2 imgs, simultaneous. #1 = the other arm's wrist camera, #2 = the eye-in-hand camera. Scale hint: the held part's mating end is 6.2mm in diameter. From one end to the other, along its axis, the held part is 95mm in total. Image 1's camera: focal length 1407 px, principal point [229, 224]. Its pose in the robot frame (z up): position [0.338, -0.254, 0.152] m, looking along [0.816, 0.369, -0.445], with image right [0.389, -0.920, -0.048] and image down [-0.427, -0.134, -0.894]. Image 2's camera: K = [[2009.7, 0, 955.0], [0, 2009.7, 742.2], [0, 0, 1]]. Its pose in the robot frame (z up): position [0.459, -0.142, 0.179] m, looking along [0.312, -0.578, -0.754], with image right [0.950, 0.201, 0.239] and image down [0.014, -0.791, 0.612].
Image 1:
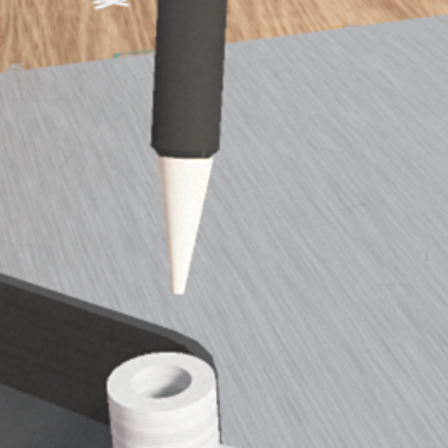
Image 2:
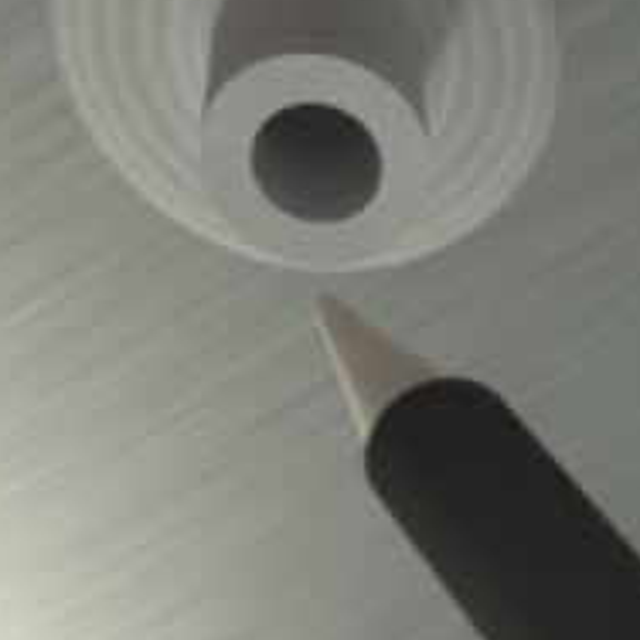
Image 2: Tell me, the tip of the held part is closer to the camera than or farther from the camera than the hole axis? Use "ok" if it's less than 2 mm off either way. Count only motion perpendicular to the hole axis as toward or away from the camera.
farther
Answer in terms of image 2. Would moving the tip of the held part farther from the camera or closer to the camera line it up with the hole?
closer
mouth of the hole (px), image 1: [161, 381]
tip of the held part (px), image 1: [177, 292]
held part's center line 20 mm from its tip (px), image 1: [186, 114]
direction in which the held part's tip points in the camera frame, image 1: [-0.06, 0.99, 0.15]
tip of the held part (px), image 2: [324, 304]
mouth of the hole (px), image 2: [317, 164]
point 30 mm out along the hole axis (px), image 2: [316, 424]
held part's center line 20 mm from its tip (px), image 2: [471, 485]
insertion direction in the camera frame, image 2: [-0.24, -0.61, 0.75]
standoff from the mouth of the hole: 1.21 cm
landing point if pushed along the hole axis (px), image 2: [324, 210]
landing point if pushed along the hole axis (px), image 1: [184, 383]
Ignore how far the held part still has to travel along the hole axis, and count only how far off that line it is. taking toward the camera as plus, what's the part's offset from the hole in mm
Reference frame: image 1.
+0.9 mm
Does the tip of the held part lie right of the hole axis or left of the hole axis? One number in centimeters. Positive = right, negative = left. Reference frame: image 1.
0.27
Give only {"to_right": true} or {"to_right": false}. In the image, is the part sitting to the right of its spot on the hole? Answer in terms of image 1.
{"to_right": true}
